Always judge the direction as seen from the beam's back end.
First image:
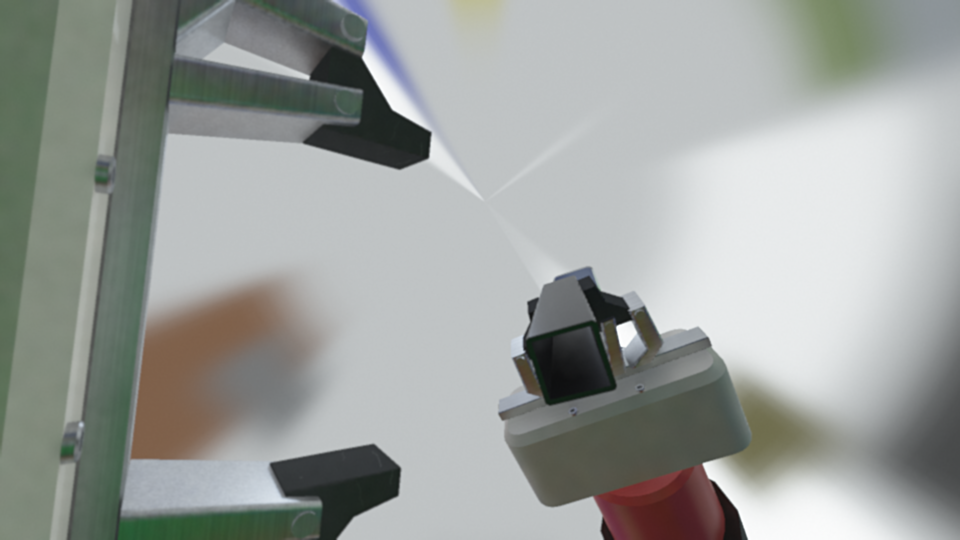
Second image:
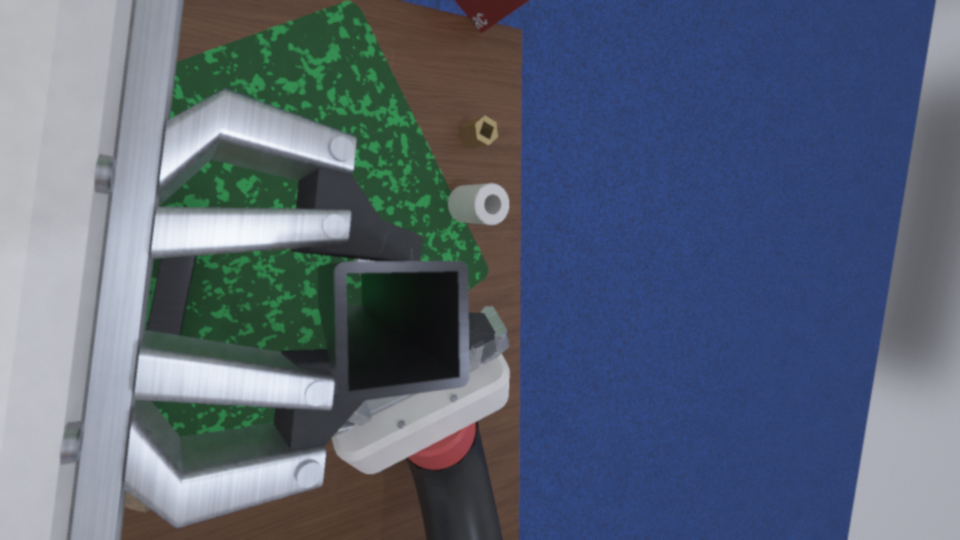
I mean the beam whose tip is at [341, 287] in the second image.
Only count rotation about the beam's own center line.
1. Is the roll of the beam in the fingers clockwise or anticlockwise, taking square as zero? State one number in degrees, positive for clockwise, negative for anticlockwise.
-6
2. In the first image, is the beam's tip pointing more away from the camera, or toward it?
Toward
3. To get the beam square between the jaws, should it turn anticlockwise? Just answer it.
No
